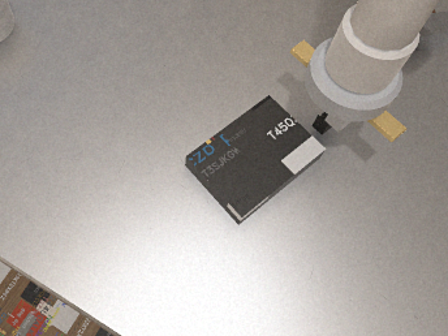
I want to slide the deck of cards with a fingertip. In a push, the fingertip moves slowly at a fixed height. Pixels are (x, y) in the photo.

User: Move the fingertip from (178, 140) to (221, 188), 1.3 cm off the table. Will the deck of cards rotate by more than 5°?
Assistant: Yes.
